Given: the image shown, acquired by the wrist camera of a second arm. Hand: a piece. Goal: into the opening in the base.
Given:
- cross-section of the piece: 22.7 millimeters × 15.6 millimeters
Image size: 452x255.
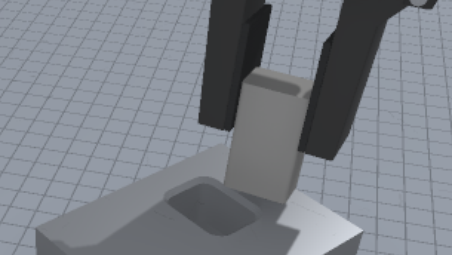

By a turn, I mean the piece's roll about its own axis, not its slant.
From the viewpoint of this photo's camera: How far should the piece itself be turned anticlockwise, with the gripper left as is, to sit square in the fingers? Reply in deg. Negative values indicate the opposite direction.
0.0
